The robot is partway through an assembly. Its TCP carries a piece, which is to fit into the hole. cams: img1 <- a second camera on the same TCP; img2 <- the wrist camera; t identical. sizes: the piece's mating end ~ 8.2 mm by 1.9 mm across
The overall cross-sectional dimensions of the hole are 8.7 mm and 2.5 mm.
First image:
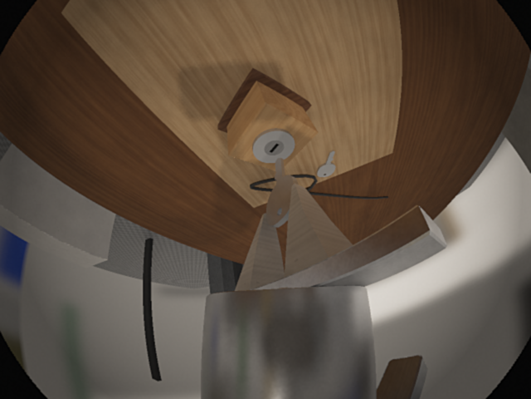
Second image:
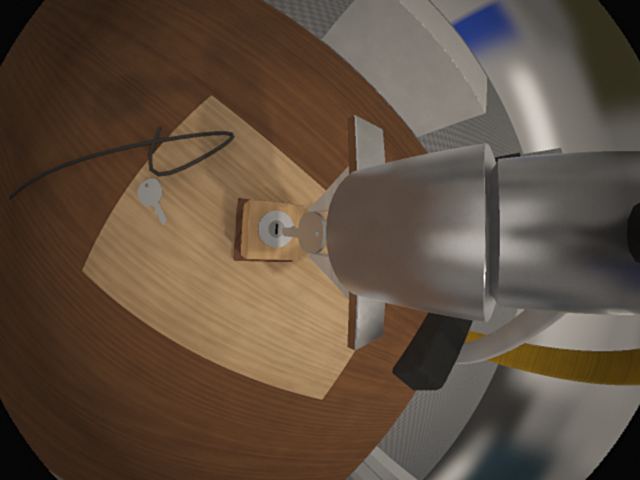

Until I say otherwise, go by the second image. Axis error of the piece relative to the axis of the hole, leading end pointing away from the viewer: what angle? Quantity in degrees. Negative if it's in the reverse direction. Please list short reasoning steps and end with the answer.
If it were straight, the piece would be seen about 17° from end-on
It's seen about 31° from end-on
Its back end leans 31 - 17 = 14° away from the viewer, so its leading end points toward the viewer
Answer: -14
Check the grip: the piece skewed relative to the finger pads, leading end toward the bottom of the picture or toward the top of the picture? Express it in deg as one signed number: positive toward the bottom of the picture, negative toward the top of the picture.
-3
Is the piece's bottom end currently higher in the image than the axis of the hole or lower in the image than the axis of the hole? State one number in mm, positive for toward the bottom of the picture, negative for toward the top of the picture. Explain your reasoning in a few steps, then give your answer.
Leading end at [282, 230], hole at [276, 229]
Gap along the axis ≈ 13.5 mm
Pushed straight in, it lands at [277, 230]
Its miss has a component of 1.7 px toward the bottom of the picture
Scale that way ≈ 1.24 px/mm
Offset = 1.7 / 1.24 = 1.4 mm
Answer: 1.4
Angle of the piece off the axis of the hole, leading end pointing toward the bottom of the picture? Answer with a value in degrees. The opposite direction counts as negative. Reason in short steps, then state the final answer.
Leading end at [282, 230]
30 mm back along its center line: [306, 232]
If it were straight, that would be at [297, 229]
The difference has a component of 3.0 px toward the bottom of the picture
At about 1.57 px/mm, that's 3.0 / 1.57 = 1.9 mm
Its back end leans asin(1.9 / 30) = 4° that way, so its leading end points toward the top of the picture
Answer: -4
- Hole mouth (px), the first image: [274, 148]
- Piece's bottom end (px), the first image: [278, 160]
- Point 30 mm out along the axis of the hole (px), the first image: [284, 181]
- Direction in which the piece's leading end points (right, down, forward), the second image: [-0.65, -0.05, 0.76]
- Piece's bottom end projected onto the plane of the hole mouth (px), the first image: [273, 146]
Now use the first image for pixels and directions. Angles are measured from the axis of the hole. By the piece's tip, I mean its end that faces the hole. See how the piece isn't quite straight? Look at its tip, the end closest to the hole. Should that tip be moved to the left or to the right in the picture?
Left
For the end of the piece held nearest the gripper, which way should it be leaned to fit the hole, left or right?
right
